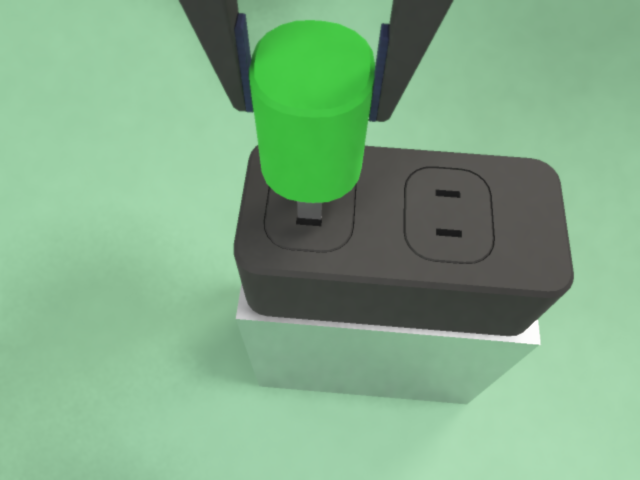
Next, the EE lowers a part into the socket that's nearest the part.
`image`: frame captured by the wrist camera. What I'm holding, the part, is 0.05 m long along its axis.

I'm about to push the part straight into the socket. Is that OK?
Yes. It's lined up and straight, so push it straight in.
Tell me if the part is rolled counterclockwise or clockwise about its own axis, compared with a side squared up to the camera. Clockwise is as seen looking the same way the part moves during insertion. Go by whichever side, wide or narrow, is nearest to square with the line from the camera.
Clockwise
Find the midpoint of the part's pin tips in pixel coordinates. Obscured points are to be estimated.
(311, 196)
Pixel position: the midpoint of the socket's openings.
(311, 202)
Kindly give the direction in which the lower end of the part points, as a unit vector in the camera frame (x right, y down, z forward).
[-0.02, 0.46, 0.89]
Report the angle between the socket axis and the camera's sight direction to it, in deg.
32°
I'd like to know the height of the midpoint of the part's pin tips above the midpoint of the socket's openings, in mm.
2.5 mm
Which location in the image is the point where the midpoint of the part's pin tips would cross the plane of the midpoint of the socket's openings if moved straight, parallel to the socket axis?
(311, 201)
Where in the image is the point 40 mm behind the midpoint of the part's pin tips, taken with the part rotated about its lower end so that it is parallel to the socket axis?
(312, 96)
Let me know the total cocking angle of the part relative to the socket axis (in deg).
0°
